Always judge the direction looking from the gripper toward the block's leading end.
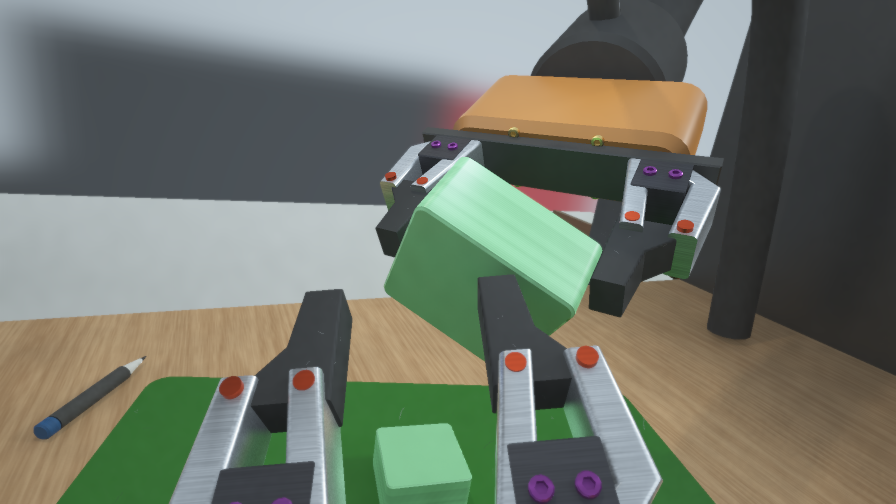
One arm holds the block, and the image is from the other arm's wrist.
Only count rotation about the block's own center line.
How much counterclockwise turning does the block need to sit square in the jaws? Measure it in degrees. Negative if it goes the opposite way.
-31.0

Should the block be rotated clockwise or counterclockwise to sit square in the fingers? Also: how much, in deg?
31.0 degrees clockwise
